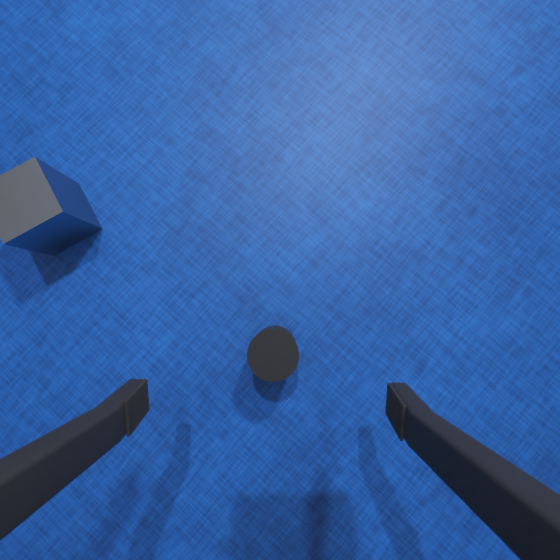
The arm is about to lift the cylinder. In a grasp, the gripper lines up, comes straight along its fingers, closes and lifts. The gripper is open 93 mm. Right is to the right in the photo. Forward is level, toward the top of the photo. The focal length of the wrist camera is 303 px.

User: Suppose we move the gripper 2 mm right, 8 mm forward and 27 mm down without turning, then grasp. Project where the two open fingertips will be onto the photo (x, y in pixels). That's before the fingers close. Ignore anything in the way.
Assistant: (178, 361) and (371, 364)

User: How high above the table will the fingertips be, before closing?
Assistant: 36 mm

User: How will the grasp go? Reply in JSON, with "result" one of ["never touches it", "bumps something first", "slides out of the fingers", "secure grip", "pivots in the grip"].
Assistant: {"result": "never touches it"}
